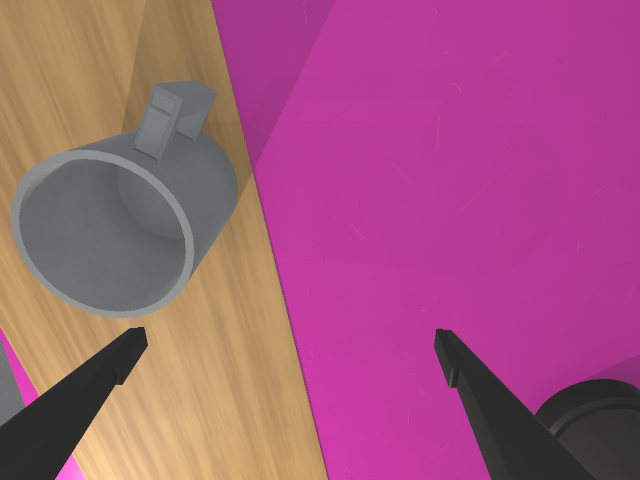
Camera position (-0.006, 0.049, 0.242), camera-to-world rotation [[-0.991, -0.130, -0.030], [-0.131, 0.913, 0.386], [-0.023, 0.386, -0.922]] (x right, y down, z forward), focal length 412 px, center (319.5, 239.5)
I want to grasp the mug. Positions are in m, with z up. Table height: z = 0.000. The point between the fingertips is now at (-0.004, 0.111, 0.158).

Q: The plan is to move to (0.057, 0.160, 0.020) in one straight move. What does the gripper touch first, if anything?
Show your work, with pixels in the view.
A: Path of the gripper's tip: (289, 336) to (199, 252)
Height above the table: 0.158 m to 0.020 m
After 0.120 m, a finger hits the mug at (85, 304).
Answer: The mug
